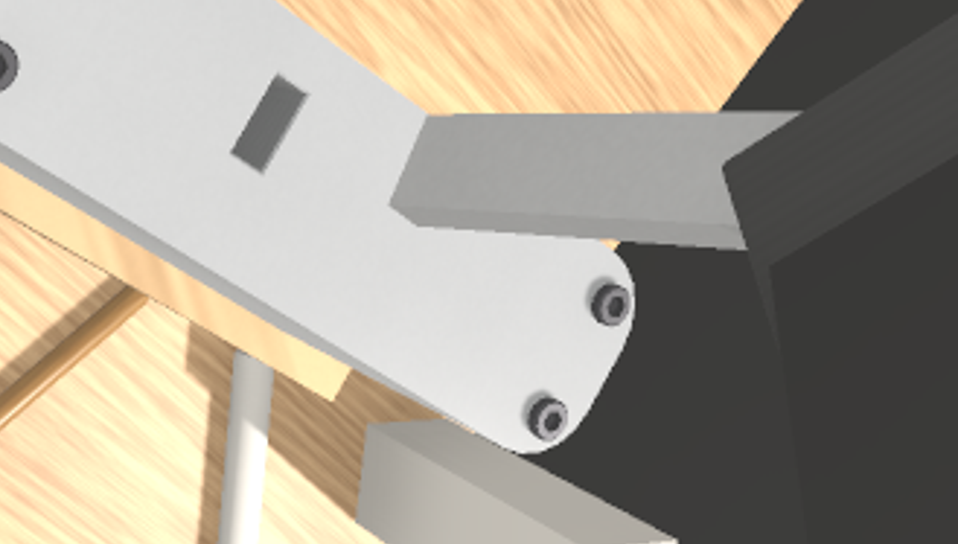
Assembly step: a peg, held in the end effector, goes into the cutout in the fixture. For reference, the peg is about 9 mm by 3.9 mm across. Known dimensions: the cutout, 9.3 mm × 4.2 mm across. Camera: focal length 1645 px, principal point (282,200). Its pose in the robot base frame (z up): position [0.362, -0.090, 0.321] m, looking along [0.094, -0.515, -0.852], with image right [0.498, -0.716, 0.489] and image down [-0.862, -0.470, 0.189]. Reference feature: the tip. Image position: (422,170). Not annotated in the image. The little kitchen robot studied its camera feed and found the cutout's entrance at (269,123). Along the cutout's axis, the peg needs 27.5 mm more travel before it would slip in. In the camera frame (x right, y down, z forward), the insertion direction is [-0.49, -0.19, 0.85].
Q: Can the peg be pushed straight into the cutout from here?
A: No. Tilt the peg's back end 10° toward the bottom of the picture and 5° toward the viewer, pivoting on its tip. Then slide it straight in.

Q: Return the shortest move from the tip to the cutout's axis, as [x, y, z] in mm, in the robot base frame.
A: [0.0, 0.0, 0.0]

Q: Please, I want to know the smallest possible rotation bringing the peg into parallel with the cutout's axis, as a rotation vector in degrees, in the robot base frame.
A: [-3, -11, 0]
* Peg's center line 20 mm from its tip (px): (596,175)
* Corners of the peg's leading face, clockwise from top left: (427,114), (455,136), (417,226), (387,205)
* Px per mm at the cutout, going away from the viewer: 8.5
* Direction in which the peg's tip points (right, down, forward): [-0.61, -0.04, 0.79]
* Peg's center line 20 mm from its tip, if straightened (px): (568,215)
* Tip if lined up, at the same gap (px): (422,170)
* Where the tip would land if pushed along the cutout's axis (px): (269,123)
